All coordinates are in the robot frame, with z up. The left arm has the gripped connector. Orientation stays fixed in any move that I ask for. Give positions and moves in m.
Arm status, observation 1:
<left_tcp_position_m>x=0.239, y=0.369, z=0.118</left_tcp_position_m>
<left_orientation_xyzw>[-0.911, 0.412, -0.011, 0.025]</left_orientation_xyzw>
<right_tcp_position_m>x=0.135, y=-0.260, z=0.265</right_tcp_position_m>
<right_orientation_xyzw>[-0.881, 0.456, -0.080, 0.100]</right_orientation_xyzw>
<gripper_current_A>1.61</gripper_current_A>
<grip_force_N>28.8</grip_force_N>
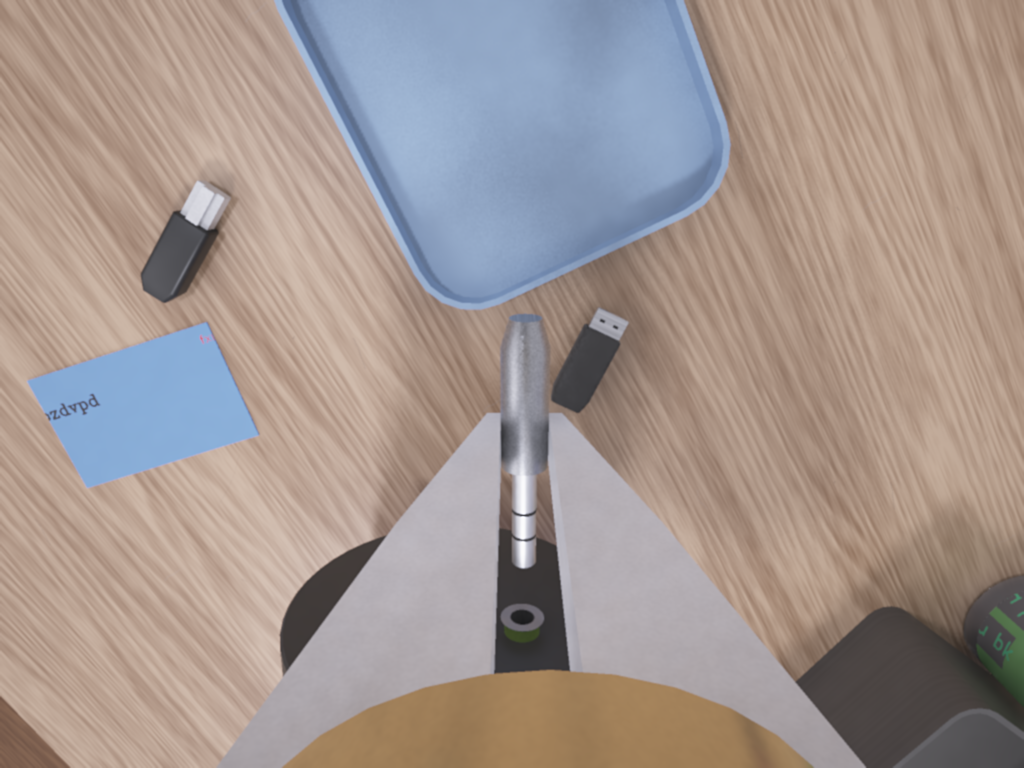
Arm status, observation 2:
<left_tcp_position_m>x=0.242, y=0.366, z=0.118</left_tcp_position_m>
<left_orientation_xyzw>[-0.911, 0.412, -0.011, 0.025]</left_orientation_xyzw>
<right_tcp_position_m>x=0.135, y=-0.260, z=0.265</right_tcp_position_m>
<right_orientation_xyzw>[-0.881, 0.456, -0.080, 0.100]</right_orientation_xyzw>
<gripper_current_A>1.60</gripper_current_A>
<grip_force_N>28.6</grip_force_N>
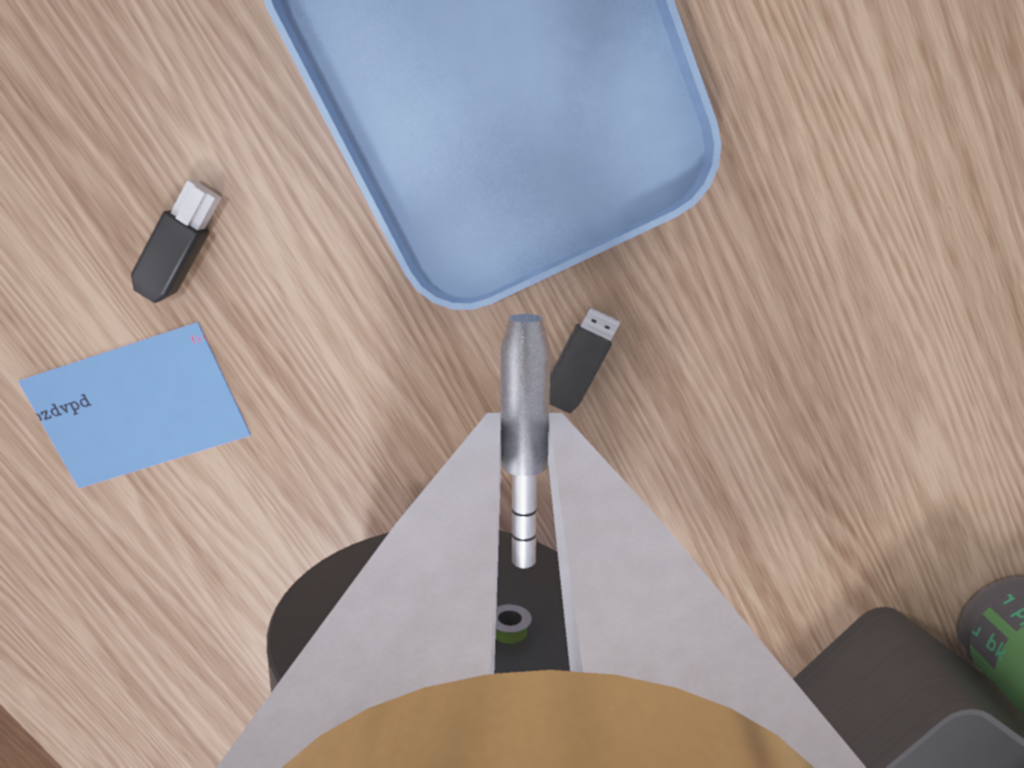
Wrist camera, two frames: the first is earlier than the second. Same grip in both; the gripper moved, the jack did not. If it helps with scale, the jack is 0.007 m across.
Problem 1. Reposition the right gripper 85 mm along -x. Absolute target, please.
x=0.050, y=-0.260, z=0.265
